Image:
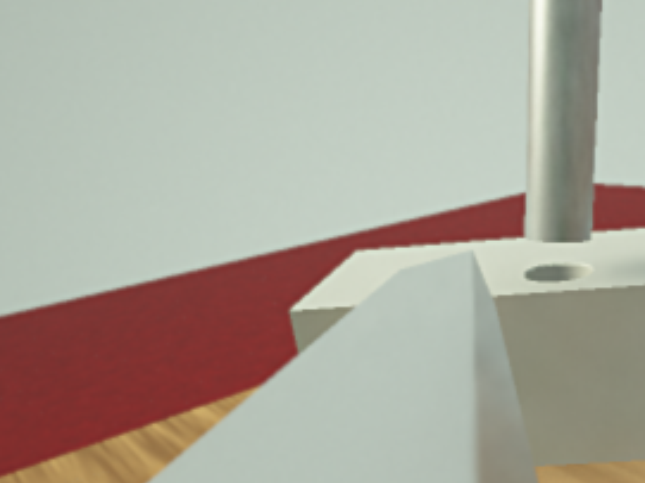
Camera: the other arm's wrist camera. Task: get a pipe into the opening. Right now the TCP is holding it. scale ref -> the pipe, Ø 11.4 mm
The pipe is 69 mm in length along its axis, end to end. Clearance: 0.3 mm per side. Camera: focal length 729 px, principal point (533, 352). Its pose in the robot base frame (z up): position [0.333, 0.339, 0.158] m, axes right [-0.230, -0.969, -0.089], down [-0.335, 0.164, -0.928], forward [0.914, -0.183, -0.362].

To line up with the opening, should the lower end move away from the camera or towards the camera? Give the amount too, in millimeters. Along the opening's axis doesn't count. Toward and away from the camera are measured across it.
away, 2.9 mm

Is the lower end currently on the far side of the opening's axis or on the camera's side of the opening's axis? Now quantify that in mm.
camera's side, 2.9 mm

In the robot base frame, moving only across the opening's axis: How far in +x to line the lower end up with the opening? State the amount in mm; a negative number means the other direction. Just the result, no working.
2.9

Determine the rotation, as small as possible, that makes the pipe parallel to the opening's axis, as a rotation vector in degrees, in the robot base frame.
[-7, -2, 0]

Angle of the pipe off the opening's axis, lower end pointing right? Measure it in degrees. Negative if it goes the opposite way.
-6.2

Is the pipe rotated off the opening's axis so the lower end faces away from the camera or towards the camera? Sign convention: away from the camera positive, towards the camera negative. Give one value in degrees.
-4.0

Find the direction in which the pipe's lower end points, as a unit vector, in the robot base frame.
[-0.04, 0.12, -0.99]
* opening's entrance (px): (558, 271)
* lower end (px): (558, 237)
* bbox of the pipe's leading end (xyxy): [525, 233, 591, 243]
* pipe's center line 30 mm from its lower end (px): (563, 50)
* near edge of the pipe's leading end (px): (558, 243)
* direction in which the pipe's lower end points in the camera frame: [-0.02, 0.95, 0.30]
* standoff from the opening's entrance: 6.7 mm
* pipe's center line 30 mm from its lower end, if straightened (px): (543, 50)
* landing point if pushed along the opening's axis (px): (561, 275)
